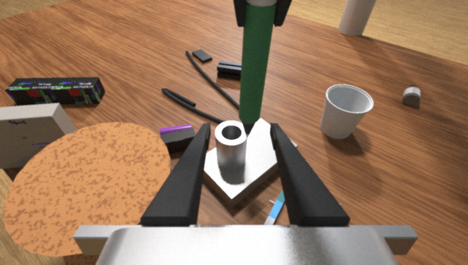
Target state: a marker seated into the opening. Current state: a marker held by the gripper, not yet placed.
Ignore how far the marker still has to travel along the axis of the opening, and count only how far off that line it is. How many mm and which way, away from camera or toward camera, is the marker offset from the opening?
5.5 mm toward the camera.
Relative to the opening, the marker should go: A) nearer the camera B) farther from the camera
B
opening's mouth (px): (231, 132)
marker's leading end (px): (247, 137)
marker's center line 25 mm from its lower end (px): (248, 118)
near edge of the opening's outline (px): (230, 140)
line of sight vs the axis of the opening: 43 deg
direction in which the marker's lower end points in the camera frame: [-0.02, 0.67, 0.74]
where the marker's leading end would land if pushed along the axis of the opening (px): (247, 137)
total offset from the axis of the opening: 16.5 mm
